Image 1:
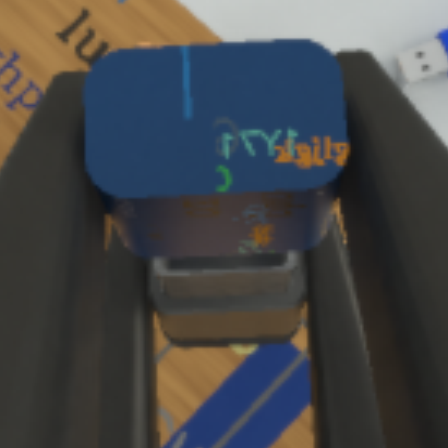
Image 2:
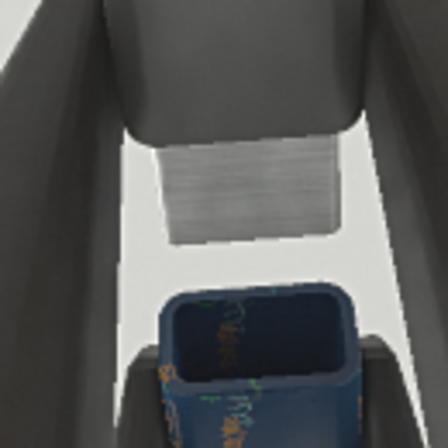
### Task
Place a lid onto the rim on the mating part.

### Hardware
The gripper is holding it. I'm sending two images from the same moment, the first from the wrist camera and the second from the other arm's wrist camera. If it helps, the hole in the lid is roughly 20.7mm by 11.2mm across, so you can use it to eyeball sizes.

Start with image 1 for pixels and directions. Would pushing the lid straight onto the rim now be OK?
Yes. It's lined up and straight, so guide it straight on.
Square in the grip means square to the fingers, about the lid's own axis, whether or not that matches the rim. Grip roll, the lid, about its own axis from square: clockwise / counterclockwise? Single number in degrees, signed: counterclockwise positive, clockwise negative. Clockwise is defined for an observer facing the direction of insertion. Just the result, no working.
-1
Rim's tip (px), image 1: x=223, y=238
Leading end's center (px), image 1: x=222, y=192
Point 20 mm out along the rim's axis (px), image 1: x=220, y=204
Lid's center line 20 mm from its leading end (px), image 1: x=217, y=146
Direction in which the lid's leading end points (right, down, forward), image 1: [0.08, 0.32, 0.94]
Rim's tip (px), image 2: x=250, y=204
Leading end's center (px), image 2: x=257, y=336
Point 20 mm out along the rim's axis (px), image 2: x=258, y=308
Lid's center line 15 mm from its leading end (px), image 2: x=263, y=401
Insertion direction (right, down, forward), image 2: [-0.09, -0.74, -0.66]
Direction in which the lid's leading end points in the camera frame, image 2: [-0.09, -0.75, -0.66]
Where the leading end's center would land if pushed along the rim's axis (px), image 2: x=247, y=205
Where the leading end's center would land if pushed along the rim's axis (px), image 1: x=226, y=238
